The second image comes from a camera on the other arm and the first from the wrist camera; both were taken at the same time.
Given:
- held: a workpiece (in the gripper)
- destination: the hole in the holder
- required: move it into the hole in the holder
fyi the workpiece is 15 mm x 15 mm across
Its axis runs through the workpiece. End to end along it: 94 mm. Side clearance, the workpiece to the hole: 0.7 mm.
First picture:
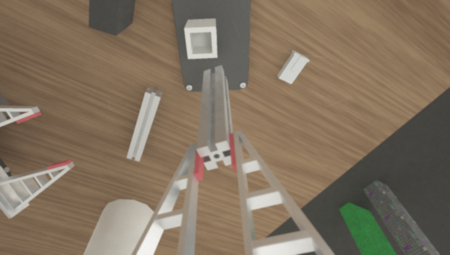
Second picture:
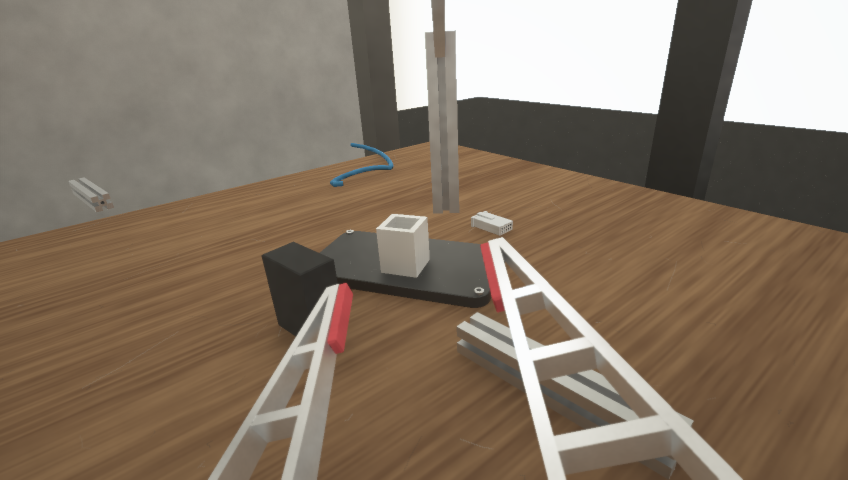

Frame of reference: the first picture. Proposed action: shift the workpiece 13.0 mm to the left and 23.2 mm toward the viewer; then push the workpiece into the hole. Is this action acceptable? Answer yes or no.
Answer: No. Turn the workpiece 17 deg clockwise, as seen from its back end. Then make that move, and guide it straight in.

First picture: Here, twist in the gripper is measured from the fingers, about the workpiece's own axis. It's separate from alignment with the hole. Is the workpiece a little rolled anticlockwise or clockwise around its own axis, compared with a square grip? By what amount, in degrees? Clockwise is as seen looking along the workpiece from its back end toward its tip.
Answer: 0 deg
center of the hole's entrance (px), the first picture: [201, 43]
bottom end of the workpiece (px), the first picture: [215, 76]
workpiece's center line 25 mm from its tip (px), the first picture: [216, 90]
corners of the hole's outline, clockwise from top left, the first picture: [189, 32], [211, 31], [212, 53], [191, 54]
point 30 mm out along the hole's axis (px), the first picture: [199, 56]
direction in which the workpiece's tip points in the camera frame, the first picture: [-0.02, -0.58, 0.82]
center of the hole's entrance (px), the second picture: [402, 222]
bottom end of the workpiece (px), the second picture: [446, 208]
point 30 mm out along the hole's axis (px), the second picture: [398, 174]
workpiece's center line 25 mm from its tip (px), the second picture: [445, 167]
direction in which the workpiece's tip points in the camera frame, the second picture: [0.05, 0.90, 0.43]
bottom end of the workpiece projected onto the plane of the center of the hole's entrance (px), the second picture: [446, 219]
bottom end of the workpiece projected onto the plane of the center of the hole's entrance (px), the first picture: [215, 72]

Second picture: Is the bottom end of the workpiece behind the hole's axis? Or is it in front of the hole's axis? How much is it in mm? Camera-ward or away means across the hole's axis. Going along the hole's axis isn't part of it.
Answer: 0.4 mm behind
